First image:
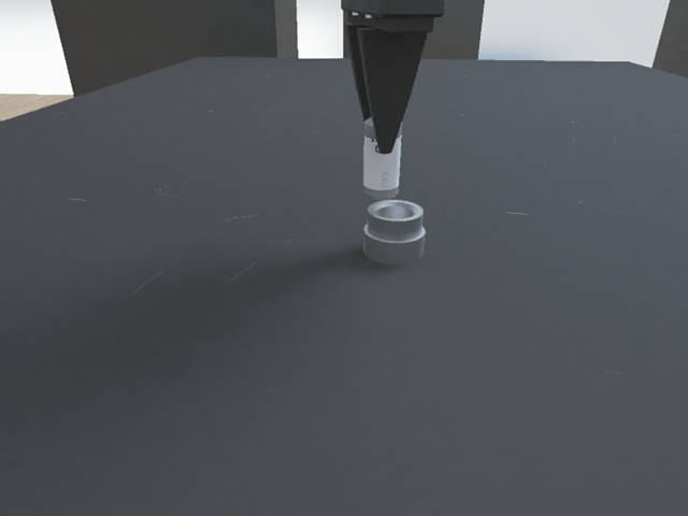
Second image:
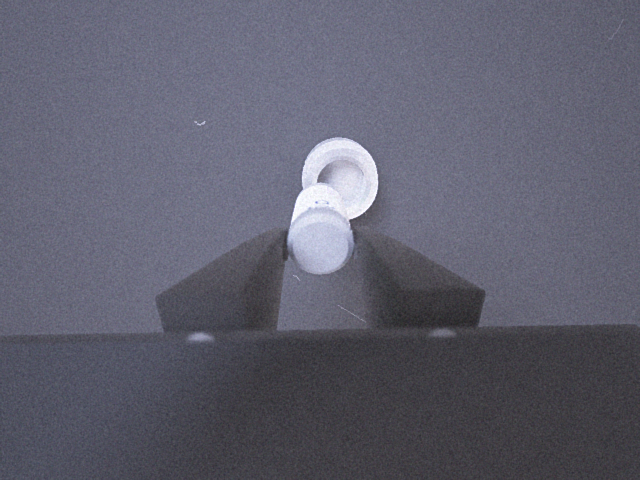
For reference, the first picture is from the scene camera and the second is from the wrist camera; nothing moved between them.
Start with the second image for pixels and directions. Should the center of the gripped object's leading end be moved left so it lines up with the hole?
No
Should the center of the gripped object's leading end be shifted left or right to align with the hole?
Right
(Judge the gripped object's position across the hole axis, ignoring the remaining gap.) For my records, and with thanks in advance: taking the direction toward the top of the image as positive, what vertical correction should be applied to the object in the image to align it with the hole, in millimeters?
+7 mm
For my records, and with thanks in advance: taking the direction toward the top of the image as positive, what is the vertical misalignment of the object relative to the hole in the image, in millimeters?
-7 mm
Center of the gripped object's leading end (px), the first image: [380, 194]
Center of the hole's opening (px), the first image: [395, 210]
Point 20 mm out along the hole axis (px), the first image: [397, 178]
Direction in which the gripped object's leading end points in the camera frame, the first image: [0.00, 0.89, 0.47]
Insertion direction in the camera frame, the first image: [0.00, 0.89, 0.47]
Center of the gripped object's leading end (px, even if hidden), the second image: [319, 205]
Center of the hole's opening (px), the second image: [341, 186]
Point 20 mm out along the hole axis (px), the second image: [344, 197]
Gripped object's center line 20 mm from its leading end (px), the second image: [320, 220]
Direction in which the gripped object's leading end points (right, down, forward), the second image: [-0.02, -0.41, 0.91]
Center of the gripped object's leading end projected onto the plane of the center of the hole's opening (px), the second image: [319, 201]
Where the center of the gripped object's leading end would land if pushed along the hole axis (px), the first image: [380, 204]
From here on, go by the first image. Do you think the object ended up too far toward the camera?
No
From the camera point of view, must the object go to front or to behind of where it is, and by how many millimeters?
To front, 8 mm
